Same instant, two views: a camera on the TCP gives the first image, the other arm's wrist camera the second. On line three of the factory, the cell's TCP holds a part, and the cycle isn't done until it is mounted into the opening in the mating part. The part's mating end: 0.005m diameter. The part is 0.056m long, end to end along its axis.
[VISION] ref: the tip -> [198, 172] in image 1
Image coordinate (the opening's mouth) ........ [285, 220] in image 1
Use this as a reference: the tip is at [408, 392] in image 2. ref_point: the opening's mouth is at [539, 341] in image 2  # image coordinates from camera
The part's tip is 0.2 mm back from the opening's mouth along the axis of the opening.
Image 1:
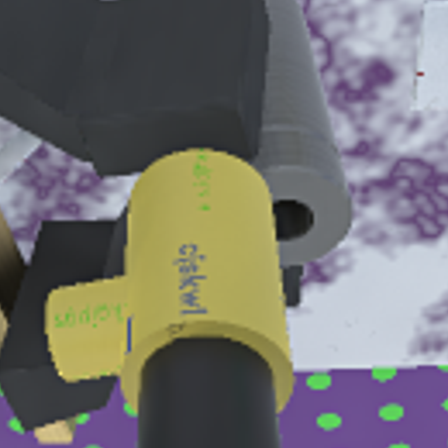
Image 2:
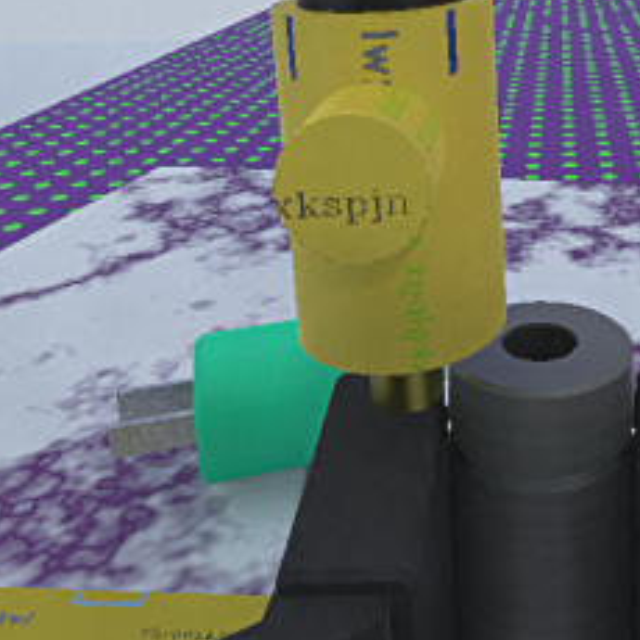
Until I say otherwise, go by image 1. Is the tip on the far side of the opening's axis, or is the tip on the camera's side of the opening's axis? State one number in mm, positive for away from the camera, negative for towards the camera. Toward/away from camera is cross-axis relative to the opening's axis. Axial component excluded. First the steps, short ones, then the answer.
Image 1: tip at [198, 172], opening at [285, 220]
Image 2: tip at [408, 392], opening at [539, 341]
Let g be the gap along the axis, d the offset away from image 1's camera, and s the offset to the right in image 1
s ≈ -8.4 mm
In image 1 it looks -6.1 mm out along the axis: 0.67 g + 0.74 d + 0.04 s = -6.1
In image 2 it looks -3.2 mm out along the axis: 0.88 g - 0.06 d + 0.47 s = -3.2
Solving: g = 0.3 mm, d = -8.1 mm
=> -8.1
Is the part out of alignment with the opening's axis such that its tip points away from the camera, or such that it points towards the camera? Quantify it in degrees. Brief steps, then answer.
Tip at [198, 172]
30 mm back along its center line: [207, 409]
If it were straight, that would be at [214, 413]
The difference has a component of 4.2 px towards the camera
At about 8.31 px/mm, that's 4.2 / 8.31 = 0.5 mm
Its rear end leans asin(0.5 / 30) = 1° that way, so its tip points away from the camera
=> 1° away
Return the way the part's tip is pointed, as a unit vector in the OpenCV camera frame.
[0.07, -0.56, 0.82]
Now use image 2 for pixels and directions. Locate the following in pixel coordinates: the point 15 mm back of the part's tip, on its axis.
[395, 183]
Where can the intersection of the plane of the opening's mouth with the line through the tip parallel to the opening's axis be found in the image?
[409, 395]
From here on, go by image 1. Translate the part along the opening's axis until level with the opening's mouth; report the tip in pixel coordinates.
[198, 170]
